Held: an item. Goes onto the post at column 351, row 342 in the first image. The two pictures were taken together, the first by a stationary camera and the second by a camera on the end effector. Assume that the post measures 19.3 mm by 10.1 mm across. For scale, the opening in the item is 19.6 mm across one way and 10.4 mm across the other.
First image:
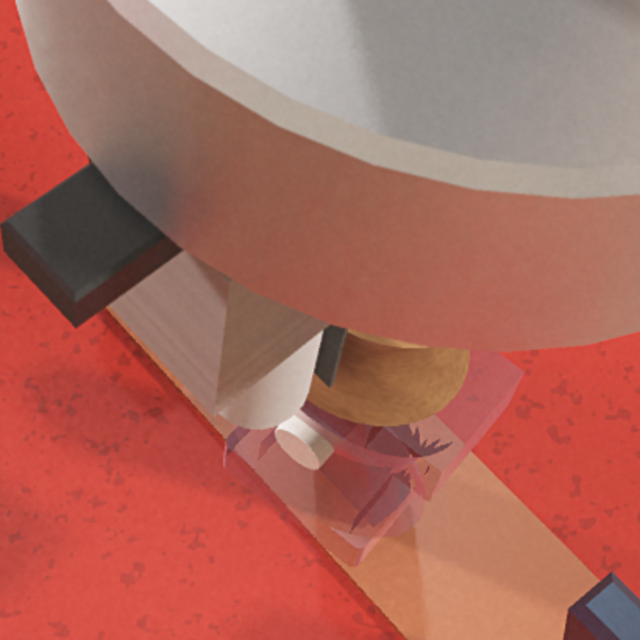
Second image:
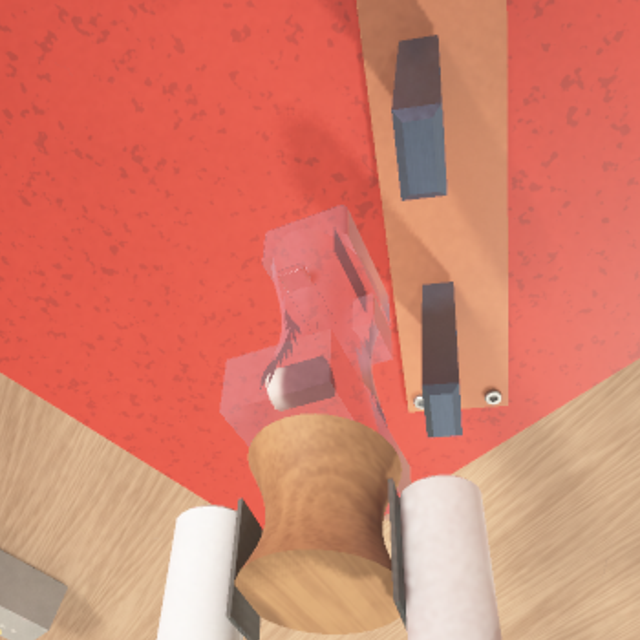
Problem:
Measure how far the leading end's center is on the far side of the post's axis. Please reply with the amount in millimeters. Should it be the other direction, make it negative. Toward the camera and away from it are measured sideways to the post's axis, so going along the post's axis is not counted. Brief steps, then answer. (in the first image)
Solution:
The first image: leading end at (322, 475), post at (351, 342)
The second image: leading end at (329, 267), post at (420, 158)
Let g be the gap along the axis, d the offset away from the first image's camera, and s the offset to the right in the first image
s ≈ -7.1 mm
In the first image it looks -21.7 mm out along the axis: 0.52 g + 0.85 d + 0.02 s = -21.7
In the second image it looks 22.4 mm out along the axis: 0.36 g - 0.82 d + 0.45 s = 22.4
Solving: g = 5.6 mm, d = -28.8 mm
Final answer: -28.8

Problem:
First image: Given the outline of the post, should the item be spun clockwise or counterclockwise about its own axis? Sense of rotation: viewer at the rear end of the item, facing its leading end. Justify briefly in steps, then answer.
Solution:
Across its leading end, its midline runs from (256, 424) to (389, 528)
Matched to the post, that would run from (269, 412) to (376, 540)
So it's rolled about 13° counterclockwise
Final answer: clockwise

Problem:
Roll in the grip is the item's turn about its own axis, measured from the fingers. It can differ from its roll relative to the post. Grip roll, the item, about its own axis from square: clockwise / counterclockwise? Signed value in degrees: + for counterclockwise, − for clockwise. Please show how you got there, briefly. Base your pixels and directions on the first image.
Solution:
Across its leading end, its midline runs from (256, 424) to (389, 528)
Square in the fingers, that would run from (265, 415) to (380, 536)
So it's rolled about 9° counterclockwise
Final answer: +9

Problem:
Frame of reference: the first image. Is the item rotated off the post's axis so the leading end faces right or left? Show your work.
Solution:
Leading end at (322, 475)
50 mm back along its center line: (358, 347)
If it were straight, that would be at (303, 315)
The difference has a component of 51.9 px right
At about 7.06 px/mm, that's 51.9 / 7.06 = 7.4 mm
Its rear end leans asin(7.4 / 50) = 9° that way, so its leading end points left
Final answer: left

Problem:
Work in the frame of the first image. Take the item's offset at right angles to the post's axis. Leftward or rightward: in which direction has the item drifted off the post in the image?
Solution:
Leftward

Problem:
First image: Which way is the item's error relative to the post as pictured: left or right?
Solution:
Left

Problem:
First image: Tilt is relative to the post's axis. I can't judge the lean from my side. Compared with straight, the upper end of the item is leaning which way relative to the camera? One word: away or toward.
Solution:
toward

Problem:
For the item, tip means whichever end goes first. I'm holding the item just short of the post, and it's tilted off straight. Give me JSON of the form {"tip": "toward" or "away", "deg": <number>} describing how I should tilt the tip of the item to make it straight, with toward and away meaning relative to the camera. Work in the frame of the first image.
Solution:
{"tip": "toward", "deg": 7}
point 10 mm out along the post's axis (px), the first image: (348, 313)
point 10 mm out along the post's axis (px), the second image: (420, 177)
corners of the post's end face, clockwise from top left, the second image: (402, 122), (432, 118), (437, 191), (409, 195)
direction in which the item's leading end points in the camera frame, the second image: [0.01, -0.79, 0.61]
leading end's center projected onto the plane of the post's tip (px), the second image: (332, 254)
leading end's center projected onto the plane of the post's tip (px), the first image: (324, 491)

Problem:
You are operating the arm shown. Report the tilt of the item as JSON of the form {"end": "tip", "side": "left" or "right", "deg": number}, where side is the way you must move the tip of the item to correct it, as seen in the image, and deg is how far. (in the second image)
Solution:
{"end": "tip", "side": "right", "deg": 6}

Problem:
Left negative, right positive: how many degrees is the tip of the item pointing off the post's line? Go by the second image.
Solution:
-6°

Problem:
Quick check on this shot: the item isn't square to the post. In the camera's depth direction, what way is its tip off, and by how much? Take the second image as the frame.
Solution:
Toward the camera, 9°
